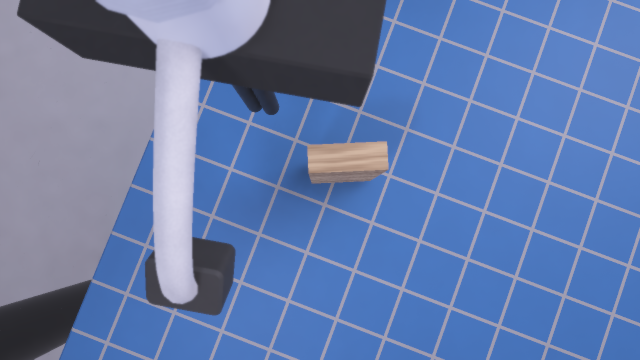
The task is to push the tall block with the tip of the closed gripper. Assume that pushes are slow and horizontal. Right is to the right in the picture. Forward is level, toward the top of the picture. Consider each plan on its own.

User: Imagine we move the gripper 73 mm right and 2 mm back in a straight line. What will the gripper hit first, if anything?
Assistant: Nothing

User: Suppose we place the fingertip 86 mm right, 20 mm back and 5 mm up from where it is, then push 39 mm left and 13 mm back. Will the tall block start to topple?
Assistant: Yes.

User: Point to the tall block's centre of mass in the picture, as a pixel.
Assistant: (343, 165)

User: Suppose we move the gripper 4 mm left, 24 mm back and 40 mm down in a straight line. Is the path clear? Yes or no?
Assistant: Yes
